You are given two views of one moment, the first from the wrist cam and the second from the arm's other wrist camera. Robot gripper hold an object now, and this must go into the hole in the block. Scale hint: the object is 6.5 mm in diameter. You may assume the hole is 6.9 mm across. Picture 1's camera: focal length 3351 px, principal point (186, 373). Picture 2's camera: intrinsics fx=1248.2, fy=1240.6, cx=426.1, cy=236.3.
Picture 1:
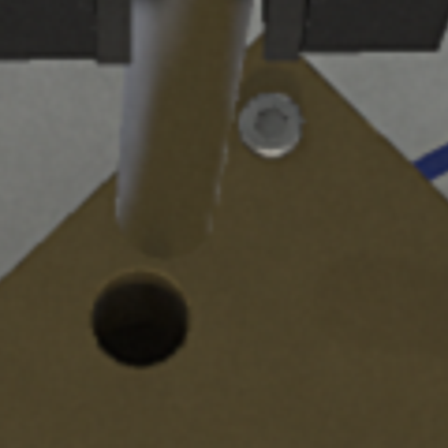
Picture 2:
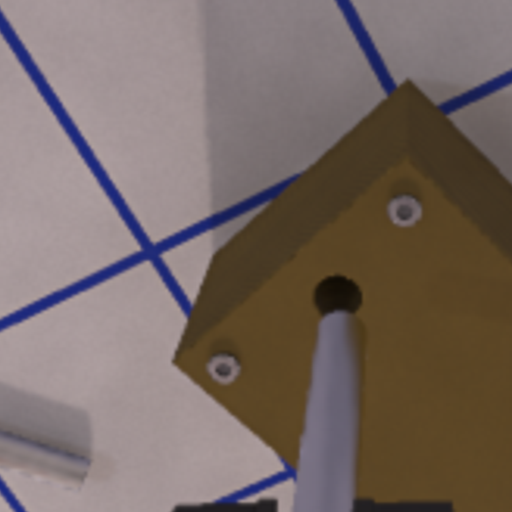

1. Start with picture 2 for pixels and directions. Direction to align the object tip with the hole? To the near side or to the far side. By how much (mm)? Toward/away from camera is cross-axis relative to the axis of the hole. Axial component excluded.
3.7 mm to the far side
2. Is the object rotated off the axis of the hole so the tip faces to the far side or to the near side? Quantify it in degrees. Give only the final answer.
0 deg
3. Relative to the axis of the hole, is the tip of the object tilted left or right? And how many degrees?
1 deg left
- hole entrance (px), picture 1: (140, 318)
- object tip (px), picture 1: (165, 210)
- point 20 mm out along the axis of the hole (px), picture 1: (141, 257)
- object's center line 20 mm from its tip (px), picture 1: (174, 133)
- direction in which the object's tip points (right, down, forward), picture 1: [-0.03, 0.18, 0.98]
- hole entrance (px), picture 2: (337, 298)
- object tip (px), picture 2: (341, 334)
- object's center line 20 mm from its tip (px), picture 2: (334, 415)
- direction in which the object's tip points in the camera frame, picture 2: [-0.02, -0.39, 0.92]
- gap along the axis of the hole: 18.1 mm
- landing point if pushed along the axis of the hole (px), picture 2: (348, 275)
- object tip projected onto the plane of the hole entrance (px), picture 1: (162, 269)
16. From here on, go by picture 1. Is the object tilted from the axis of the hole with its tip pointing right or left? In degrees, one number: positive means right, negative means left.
-1
